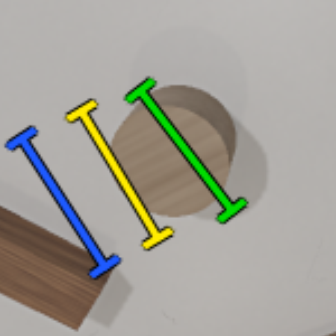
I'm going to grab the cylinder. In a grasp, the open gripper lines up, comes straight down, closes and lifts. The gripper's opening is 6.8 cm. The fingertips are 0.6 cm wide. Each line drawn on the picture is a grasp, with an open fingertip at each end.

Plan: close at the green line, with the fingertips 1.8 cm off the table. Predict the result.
It's held firmly, and lifts cleanly.
